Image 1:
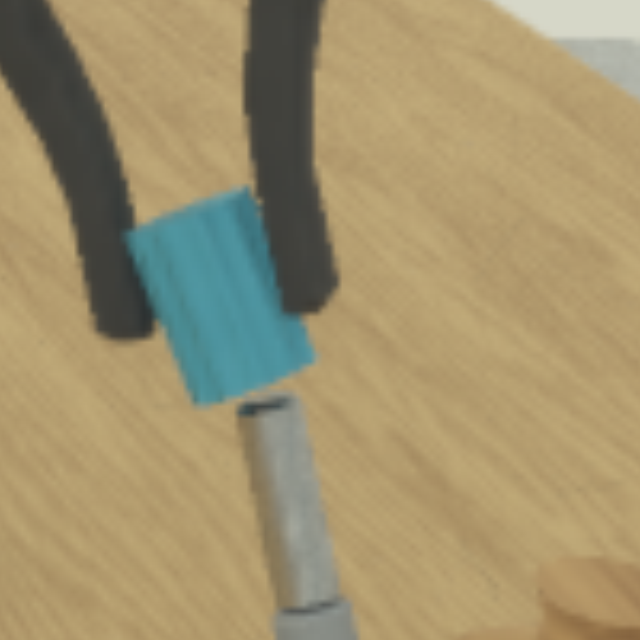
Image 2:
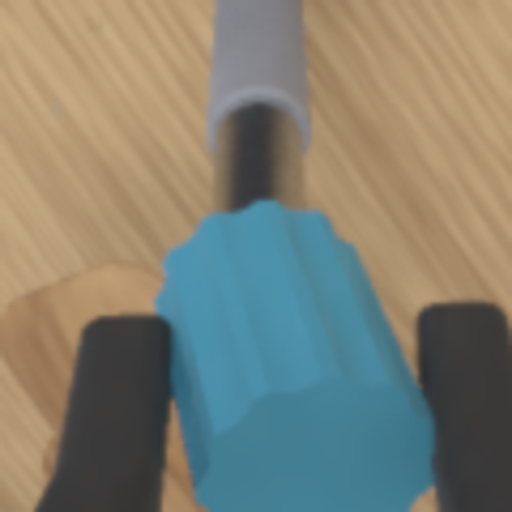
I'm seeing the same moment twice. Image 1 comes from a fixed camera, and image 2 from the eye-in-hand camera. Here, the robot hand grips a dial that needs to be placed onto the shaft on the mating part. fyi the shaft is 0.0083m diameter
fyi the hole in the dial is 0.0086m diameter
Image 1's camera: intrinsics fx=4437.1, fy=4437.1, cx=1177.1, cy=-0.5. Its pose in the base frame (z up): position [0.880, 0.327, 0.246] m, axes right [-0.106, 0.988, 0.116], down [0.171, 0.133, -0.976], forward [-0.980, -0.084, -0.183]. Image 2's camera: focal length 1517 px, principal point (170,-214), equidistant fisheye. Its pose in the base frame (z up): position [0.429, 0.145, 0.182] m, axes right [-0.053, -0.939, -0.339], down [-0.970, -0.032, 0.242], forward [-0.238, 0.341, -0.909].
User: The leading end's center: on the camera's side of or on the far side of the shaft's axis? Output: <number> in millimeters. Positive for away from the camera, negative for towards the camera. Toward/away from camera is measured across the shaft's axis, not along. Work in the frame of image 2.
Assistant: -2.1

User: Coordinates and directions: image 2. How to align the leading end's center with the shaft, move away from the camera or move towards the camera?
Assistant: Away
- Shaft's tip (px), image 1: (266,396)
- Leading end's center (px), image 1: (256,381)
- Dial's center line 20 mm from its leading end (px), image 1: (196,231)
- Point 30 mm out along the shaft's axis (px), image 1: (217,161)
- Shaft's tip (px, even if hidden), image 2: (258,295)
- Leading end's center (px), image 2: (258,290)
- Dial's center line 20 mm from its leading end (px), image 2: (311,449)
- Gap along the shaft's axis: 2.5 mm
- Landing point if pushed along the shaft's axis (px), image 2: (258,273)
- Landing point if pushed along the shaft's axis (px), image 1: (260,401)
